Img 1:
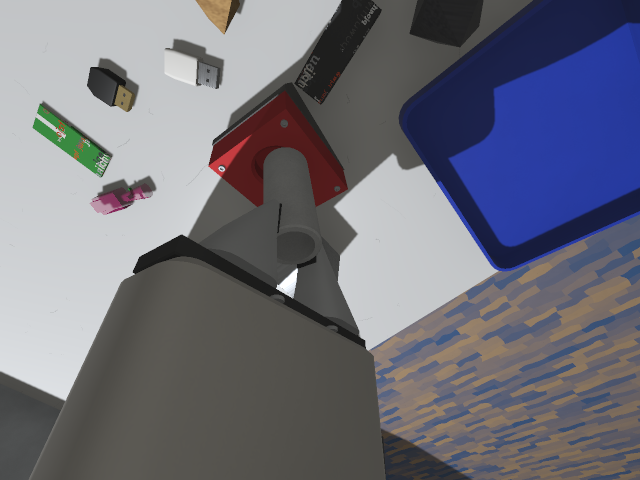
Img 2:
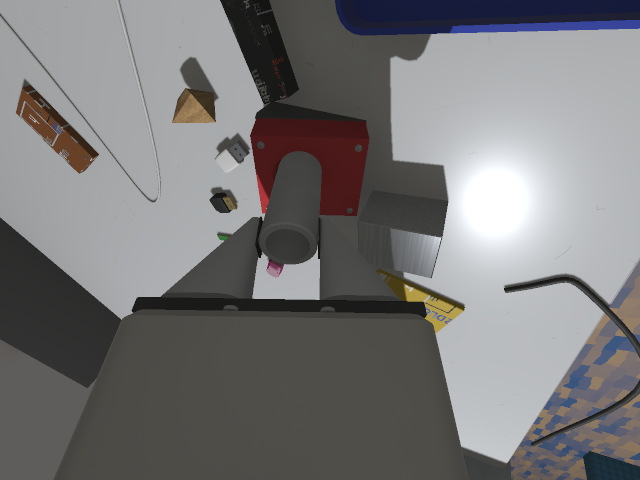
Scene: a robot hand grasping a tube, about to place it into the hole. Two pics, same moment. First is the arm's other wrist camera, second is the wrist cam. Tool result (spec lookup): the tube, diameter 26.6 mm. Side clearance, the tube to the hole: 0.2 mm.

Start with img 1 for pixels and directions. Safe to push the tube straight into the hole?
No. Tilt the tube's tail end 3 degrees away from the viewer, pivoting on its tip. Move the tube 5.3 mm to the left and 1.4 mm away from the viewer. Then guide it straight in.
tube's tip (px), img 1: (285, 167)
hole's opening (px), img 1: (277, 168)
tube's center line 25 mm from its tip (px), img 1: (288, 192)
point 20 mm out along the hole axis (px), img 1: (277, 189)
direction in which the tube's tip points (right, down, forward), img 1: [-0.13, -0.72, 0.68]
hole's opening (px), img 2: (297, 177)
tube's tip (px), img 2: (300, 171)
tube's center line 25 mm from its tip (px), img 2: (296, 194)
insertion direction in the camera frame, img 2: [0.01, -0.73, 0.69]
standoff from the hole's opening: 1.0 mm
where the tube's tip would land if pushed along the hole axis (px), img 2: (300, 170)
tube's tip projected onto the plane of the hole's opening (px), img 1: (285, 166)
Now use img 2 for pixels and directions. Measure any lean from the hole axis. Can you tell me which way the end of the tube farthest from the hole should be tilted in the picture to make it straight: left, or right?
Right
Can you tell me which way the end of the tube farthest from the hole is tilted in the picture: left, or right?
Left
